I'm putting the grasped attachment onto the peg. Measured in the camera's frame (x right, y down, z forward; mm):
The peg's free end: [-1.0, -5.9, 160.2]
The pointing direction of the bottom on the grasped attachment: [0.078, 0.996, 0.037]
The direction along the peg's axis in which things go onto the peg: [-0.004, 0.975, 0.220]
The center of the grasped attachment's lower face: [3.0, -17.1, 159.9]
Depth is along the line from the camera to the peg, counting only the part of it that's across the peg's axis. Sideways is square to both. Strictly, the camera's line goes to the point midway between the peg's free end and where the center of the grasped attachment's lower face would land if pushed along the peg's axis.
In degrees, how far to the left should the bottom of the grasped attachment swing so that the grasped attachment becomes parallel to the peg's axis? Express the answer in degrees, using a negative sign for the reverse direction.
5

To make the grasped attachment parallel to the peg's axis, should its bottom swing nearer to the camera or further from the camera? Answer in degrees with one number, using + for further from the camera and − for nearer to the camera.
11

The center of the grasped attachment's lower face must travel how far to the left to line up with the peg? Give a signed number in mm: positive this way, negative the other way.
3.9

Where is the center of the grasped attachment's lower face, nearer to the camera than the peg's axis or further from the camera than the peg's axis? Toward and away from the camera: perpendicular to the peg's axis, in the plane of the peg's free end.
further
